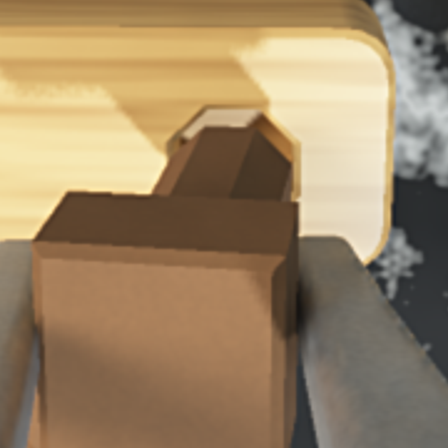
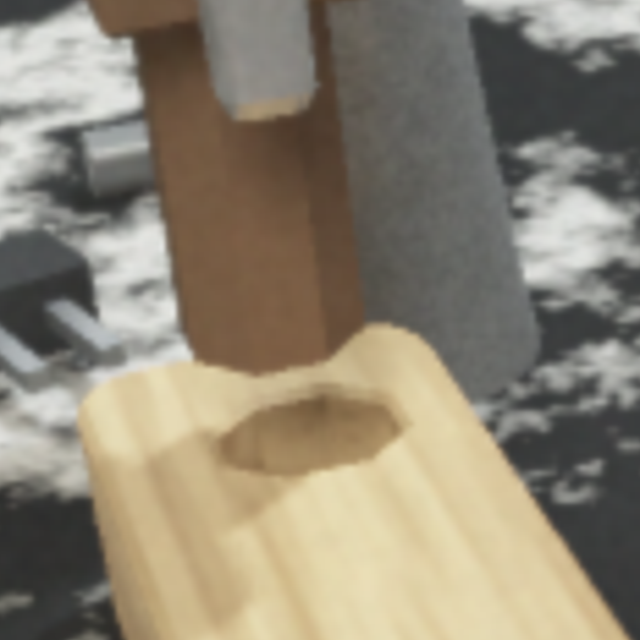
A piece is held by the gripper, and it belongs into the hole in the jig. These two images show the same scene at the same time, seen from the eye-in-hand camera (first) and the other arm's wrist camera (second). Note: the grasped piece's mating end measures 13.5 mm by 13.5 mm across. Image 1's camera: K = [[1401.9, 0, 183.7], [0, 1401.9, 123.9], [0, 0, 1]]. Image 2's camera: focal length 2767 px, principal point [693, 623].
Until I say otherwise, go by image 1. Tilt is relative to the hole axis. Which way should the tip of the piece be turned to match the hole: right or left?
Left
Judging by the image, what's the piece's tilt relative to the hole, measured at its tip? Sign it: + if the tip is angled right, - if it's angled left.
6°
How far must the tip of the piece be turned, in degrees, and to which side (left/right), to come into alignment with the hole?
6 degrees, left
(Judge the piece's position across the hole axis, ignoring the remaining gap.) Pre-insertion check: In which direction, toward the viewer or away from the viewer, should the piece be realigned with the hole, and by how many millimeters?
Away from the viewer, 1.5 mm
